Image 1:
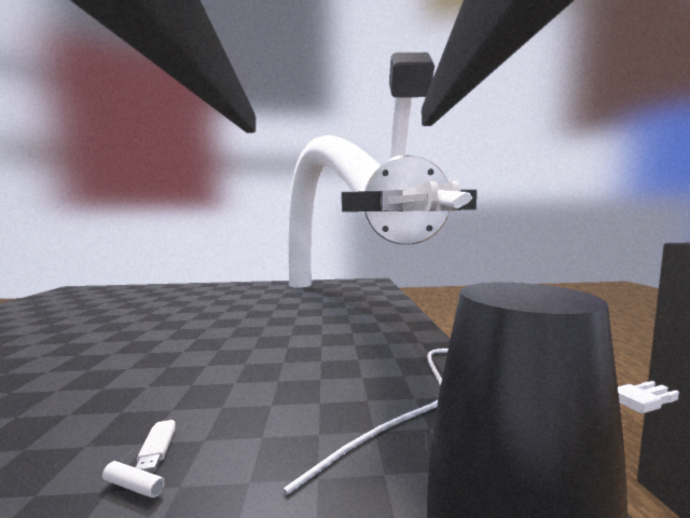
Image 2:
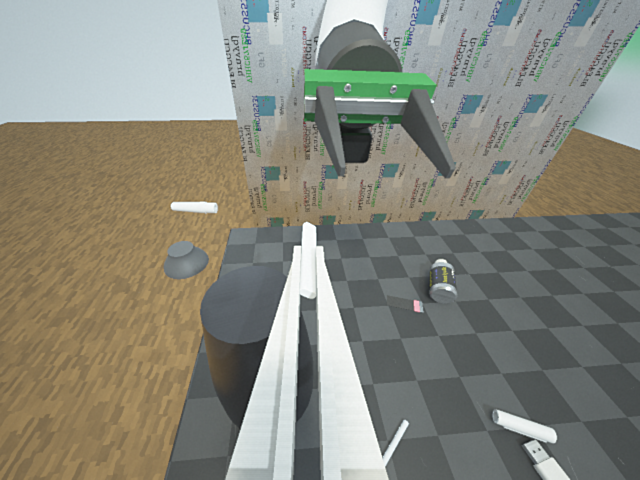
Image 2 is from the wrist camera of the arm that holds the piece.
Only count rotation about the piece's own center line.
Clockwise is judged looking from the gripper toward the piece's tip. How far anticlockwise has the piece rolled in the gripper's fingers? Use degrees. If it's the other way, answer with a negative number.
-31.0

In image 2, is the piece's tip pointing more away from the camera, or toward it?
Away

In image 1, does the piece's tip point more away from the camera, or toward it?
Toward
